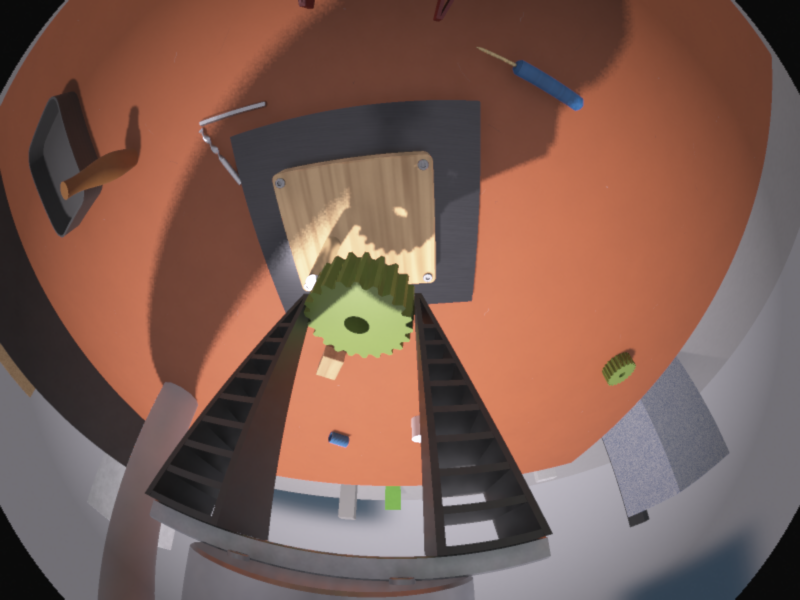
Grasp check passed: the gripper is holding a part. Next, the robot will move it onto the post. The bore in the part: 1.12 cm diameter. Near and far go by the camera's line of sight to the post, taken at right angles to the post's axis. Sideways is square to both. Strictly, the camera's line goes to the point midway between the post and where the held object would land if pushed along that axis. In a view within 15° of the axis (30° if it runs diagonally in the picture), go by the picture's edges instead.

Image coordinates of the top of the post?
(315, 283)
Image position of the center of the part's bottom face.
(365, 293)
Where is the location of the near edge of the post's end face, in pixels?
(317, 275)
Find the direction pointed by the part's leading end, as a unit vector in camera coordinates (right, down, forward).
[0.10, -0.68, 0.73]
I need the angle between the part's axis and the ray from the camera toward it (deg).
43
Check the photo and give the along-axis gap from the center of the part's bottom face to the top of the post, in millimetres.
4.4
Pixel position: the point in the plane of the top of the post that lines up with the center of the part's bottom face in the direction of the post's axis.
(366, 288)
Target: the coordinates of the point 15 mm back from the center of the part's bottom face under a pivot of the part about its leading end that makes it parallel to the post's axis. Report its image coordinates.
(362, 314)
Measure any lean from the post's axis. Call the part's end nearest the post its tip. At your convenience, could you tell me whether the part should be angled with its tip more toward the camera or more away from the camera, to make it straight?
Away
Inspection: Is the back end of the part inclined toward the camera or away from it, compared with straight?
The back end is inclined 7° away from the camera.
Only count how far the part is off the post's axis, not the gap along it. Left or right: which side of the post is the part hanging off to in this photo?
right
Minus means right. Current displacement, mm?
-24.6 mm
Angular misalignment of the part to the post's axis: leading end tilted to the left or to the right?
Right
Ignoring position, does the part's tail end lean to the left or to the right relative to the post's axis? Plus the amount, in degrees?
4° left
